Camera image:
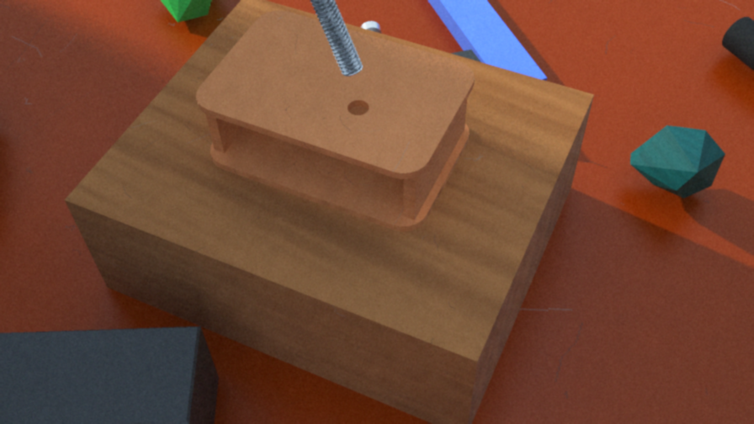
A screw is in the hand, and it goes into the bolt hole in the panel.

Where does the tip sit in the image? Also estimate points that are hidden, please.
(353, 70)
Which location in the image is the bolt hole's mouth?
(358, 107)
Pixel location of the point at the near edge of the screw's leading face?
(352, 76)
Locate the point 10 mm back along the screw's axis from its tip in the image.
(336, 31)
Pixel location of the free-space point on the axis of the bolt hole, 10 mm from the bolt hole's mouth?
(356, 76)
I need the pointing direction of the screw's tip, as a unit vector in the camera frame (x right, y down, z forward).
[0.35, 0.74, 0.58]
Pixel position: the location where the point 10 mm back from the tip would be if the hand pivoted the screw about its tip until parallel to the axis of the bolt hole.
(350, 35)
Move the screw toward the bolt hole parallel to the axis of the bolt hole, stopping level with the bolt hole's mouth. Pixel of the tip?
(356, 125)
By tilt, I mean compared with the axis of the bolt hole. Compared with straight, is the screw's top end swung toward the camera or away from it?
The top end is swung away from the camera.
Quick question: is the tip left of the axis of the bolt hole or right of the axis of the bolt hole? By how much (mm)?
1 mm left
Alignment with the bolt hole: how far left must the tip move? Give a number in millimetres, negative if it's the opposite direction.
-1
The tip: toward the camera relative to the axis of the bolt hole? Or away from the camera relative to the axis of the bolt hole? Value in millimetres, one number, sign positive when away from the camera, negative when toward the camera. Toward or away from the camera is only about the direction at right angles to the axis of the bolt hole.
-6
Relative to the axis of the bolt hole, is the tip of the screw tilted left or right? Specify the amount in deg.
18° right
